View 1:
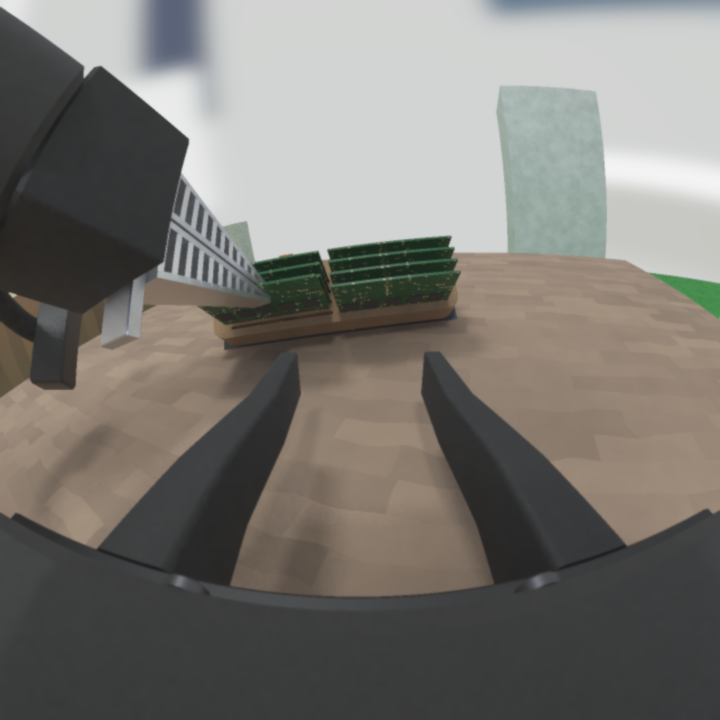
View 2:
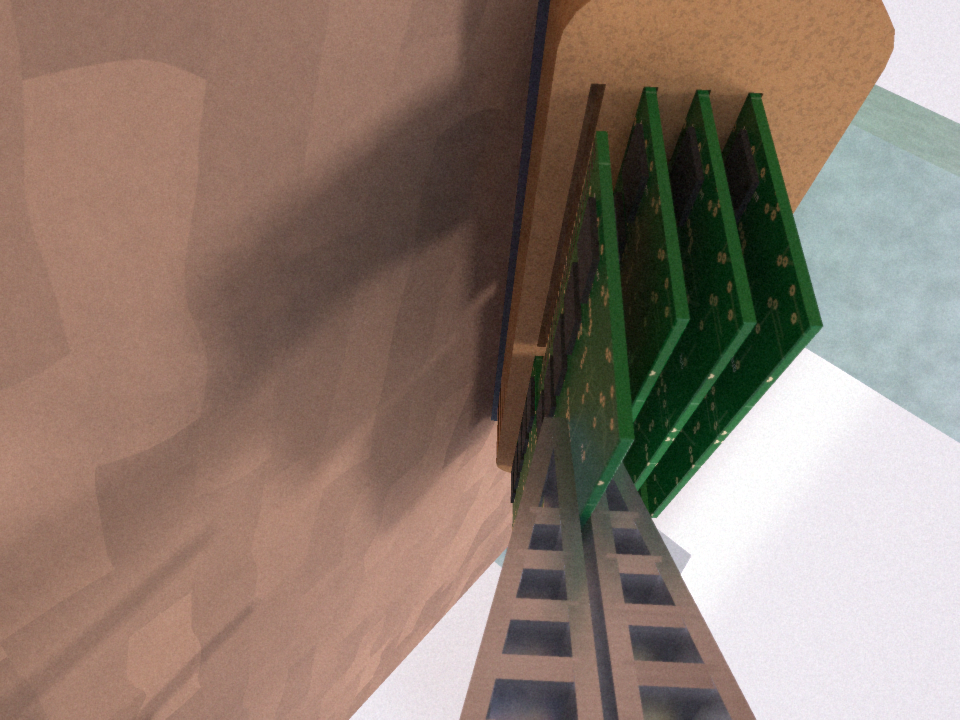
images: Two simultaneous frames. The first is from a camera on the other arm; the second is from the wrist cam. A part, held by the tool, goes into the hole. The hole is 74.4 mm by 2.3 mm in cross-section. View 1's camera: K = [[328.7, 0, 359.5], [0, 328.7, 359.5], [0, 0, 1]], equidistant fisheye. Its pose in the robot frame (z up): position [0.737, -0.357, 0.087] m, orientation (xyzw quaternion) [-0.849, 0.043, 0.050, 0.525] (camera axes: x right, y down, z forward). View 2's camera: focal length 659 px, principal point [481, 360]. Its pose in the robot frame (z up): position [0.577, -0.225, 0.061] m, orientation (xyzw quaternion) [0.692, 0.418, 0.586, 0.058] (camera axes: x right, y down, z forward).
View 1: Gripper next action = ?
It's lined up and straight, so slide it straight in.
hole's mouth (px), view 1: [279, 320]
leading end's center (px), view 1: [275, 315]
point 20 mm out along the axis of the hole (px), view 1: [270, 310]
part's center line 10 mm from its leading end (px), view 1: [270, 310]
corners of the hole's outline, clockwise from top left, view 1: [232, 326], [331, 311], [331, 314], [232, 329]
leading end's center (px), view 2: [564, 287]
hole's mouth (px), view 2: [562, 247]
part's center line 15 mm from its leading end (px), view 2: [566, 355]
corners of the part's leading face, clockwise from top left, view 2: [594, 138], [605, 139], [545, 379], [539, 378]
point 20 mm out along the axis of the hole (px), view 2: [565, 332]
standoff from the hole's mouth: 10.0 mm
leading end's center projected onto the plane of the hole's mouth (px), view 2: [562, 247]
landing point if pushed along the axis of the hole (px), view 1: [279, 320]
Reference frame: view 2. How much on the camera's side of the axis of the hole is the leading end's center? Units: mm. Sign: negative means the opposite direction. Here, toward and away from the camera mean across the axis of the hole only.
0.1
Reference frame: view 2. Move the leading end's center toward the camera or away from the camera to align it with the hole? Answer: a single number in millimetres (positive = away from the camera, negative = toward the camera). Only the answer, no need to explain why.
0.1
